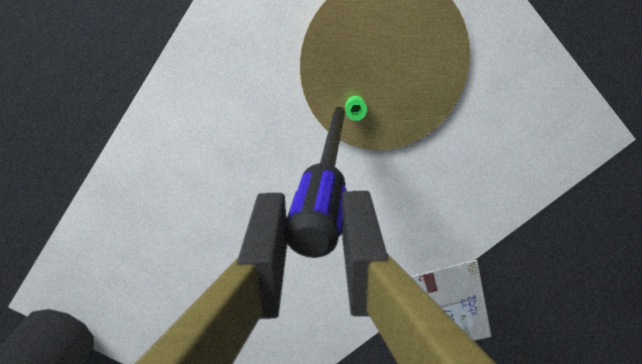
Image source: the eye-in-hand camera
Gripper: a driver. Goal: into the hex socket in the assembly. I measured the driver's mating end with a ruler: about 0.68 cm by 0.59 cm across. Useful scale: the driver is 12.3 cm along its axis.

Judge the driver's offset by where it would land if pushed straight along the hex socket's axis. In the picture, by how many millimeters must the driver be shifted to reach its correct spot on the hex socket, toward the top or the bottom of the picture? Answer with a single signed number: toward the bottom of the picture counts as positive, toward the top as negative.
+1.1 mm

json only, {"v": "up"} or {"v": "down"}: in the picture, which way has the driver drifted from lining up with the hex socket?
{"v": "up"}

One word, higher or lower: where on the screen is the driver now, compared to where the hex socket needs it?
higher

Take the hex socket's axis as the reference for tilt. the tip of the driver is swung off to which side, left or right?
right

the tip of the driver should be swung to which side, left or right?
left

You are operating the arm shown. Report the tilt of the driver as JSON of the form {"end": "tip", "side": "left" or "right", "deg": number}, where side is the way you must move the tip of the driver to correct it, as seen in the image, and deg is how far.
{"end": "tip", "side": "left", "deg": 5.0}

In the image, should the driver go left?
No

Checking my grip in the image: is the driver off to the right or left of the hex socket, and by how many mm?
Left, 10.1 mm

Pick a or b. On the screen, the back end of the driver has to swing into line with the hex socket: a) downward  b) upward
b

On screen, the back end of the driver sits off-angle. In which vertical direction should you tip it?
Up
